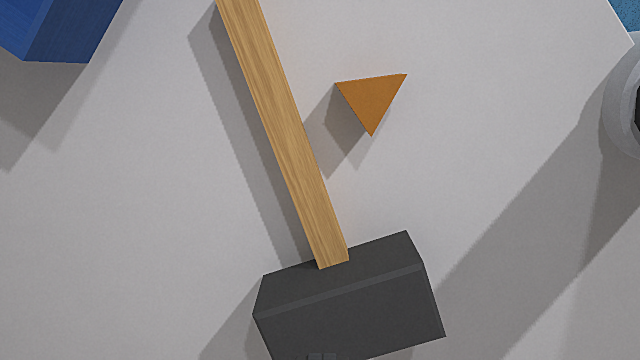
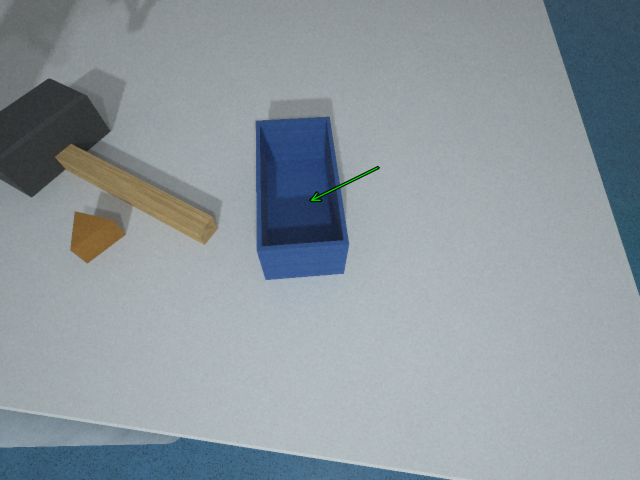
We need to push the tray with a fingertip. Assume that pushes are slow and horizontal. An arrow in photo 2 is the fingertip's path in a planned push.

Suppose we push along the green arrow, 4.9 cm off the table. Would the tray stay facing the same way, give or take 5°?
No.
